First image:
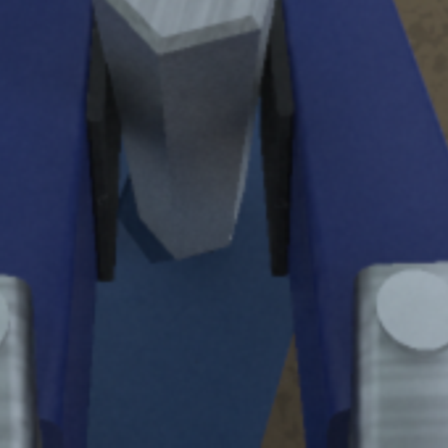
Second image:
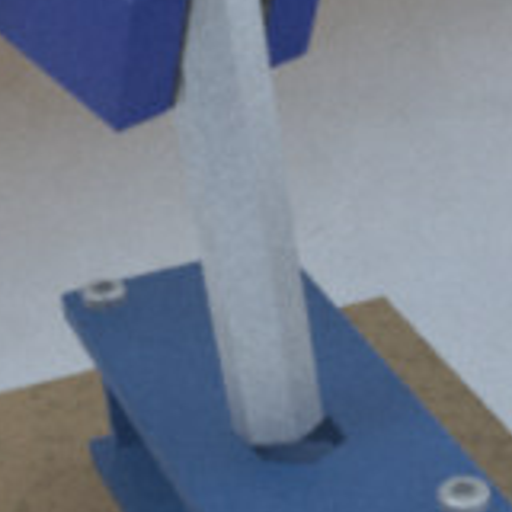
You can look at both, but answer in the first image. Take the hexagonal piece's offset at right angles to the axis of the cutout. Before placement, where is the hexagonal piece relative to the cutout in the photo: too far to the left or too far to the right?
It's too far to the right.
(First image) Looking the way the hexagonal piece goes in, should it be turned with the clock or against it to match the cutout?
With it
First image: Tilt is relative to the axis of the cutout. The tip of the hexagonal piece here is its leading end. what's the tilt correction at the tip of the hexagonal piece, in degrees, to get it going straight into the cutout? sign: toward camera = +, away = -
+6°
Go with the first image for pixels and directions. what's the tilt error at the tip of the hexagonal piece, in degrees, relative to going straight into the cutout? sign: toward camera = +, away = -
-6°
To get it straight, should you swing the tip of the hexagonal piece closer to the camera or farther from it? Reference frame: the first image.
closer
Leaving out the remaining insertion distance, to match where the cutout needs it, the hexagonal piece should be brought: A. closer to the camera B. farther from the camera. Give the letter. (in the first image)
B
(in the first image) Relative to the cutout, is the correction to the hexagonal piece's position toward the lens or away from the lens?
Away from the lens
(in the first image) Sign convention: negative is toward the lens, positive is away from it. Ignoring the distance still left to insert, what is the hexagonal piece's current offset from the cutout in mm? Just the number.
-0.9
